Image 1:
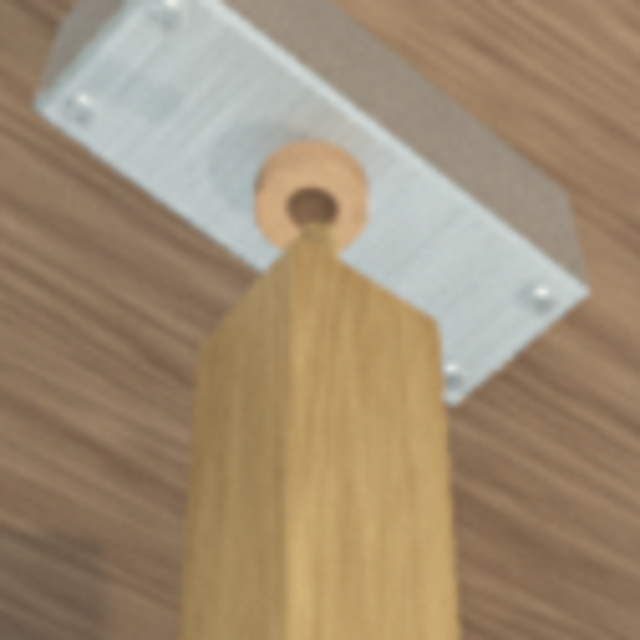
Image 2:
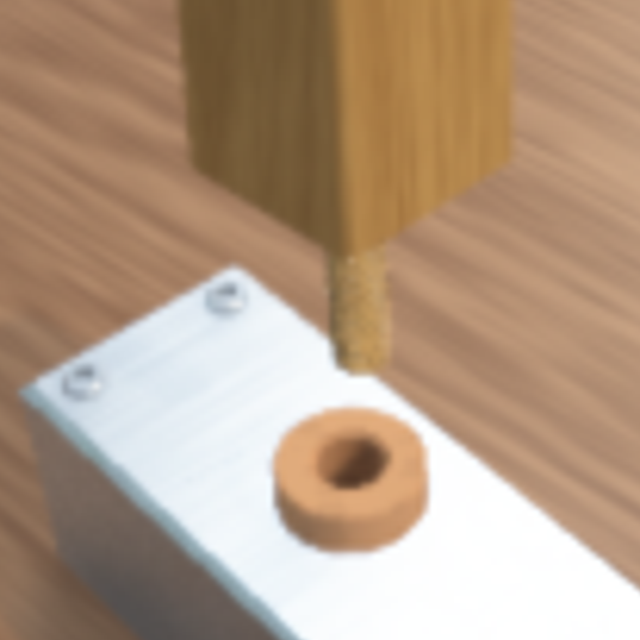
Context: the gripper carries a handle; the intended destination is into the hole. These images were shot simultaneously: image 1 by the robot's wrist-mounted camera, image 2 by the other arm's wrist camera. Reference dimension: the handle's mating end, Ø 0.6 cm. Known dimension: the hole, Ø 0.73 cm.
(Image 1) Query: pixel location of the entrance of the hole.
(311, 211)
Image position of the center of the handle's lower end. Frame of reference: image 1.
(318, 241)
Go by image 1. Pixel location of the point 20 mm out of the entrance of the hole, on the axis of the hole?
(309, 295)
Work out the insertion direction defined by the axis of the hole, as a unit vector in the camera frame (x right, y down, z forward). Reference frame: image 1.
[-0.03, -0.52, 0.85]
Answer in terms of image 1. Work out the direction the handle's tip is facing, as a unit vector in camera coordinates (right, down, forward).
[-0.03, -0.47, 0.88]
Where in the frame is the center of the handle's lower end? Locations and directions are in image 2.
(360, 358)
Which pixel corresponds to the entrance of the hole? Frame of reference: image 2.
(350, 459)
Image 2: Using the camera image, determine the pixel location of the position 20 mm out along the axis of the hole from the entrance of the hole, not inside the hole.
(339, 314)
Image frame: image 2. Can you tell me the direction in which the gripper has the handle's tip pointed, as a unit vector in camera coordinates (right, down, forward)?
[0.03, 0.71, 0.70]
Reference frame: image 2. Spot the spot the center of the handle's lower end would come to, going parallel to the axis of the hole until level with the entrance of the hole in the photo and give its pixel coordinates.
(365, 440)
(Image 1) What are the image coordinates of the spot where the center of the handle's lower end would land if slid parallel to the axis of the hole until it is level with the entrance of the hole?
(319, 194)
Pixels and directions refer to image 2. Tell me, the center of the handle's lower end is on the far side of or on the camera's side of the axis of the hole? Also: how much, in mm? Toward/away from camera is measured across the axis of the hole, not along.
far side, 3 mm
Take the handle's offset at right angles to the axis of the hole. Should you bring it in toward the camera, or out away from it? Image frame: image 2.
In toward the camera
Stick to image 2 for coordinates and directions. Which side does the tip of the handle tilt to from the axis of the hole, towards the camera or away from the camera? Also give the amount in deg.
towards, 3 degrees
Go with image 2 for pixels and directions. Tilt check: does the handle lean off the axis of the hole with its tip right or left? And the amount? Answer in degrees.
left, 1 degree
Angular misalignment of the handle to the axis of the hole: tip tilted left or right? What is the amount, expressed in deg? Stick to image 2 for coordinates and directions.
left, 1 degree
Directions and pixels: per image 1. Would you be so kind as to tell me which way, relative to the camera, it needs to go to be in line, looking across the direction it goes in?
Away from the camera
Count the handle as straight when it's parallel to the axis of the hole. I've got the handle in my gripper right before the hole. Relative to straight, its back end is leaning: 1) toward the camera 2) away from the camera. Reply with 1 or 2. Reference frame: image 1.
1
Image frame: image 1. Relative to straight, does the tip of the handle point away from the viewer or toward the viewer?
away
